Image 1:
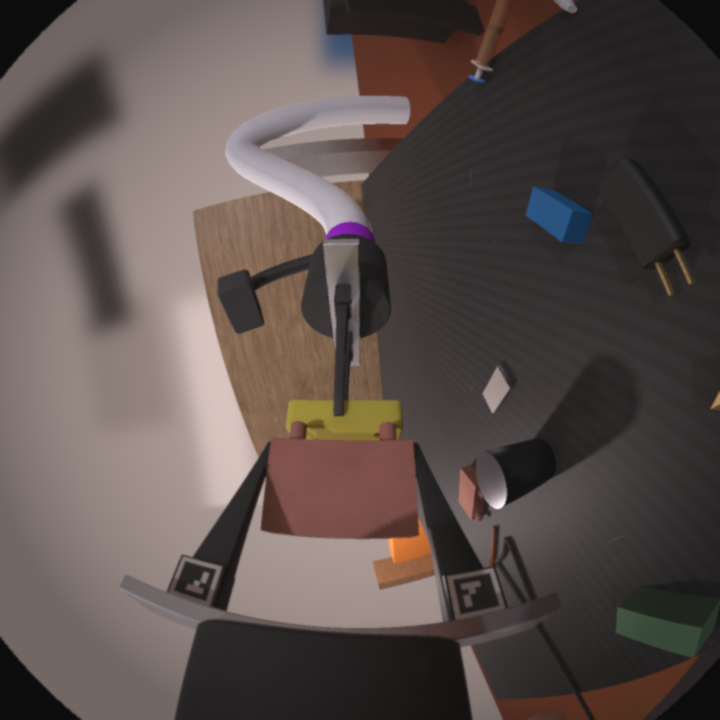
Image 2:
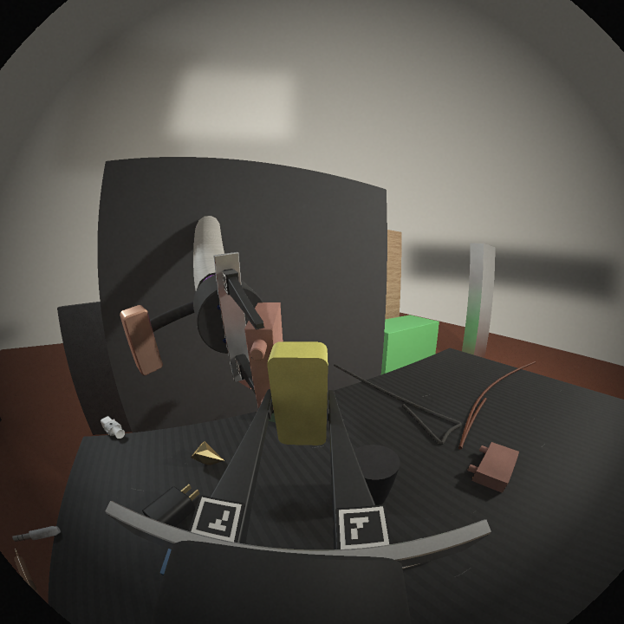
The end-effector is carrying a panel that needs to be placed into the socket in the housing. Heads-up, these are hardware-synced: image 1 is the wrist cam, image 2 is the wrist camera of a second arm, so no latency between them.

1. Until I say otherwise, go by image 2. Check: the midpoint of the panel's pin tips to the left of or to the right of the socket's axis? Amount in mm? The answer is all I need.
21 mm left

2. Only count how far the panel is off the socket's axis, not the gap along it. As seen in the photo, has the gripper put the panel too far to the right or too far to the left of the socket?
It has put it too far to the left.

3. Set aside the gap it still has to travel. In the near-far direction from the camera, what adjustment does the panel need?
Move it nearer the camera.

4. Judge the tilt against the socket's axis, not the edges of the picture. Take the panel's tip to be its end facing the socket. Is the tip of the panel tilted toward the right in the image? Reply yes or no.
yes
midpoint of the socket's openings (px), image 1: (344, 435)
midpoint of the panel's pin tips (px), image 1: (342, 425)
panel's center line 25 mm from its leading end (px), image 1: (341, 474)
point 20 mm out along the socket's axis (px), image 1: (343, 469)
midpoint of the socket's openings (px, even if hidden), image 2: (297, 388)
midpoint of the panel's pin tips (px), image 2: (261, 385)
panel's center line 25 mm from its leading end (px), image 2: (267, 362)
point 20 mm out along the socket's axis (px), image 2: (299, 368)
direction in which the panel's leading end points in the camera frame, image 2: [0.04, 0.38, -0.92]
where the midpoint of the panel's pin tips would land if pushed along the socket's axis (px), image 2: (260, 388)
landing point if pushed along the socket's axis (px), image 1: (343, 420)

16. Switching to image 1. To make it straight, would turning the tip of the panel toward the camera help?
Yes
